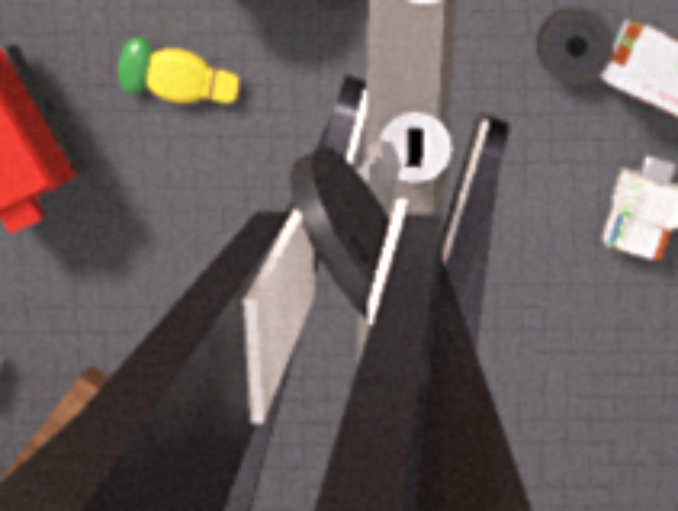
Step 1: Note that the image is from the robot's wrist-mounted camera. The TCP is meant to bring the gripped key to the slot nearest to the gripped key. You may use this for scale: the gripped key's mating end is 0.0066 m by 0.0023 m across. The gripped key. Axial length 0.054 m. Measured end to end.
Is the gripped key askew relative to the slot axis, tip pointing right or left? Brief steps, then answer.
Tip at [387, 148]
50 mm back along its center line: [348, 257]
If it were straight, that would be at [371, 259]
The difference has a component of 23.5 px left
At about 8.1 px/mm, that's 23.5 / 8.1 = 2.9 mm
Its tail end leans asin(2.9 / 50) = 3° that way, so its tip points right
So: right
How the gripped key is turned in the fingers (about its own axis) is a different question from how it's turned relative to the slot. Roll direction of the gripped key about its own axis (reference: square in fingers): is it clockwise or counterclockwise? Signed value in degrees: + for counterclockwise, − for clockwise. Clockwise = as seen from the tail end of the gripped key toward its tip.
32
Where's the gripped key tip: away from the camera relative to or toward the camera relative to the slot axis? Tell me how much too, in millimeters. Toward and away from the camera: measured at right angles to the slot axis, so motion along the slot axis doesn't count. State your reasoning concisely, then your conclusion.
Tip at [387, 148], slot at [415, 147]
Gap along the axis ≈ 4.0 mm
Pushed straight in, it lands at [388, 141]
Its miss has a component of 3.2 px toward the camera
Scale that way ≈ 5.45 px/mm
Offset = 3.2 / 5.45 = 0.6 mm
So: toward, 0.6 mm
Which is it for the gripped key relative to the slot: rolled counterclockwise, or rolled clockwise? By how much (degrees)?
counterclockwise, 34°
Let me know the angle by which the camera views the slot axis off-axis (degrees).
16°
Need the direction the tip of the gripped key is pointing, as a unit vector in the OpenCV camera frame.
[0.01, -0.30, 0.96]
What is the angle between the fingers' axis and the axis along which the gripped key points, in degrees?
0°
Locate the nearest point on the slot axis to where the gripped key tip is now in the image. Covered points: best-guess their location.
[414, 154]
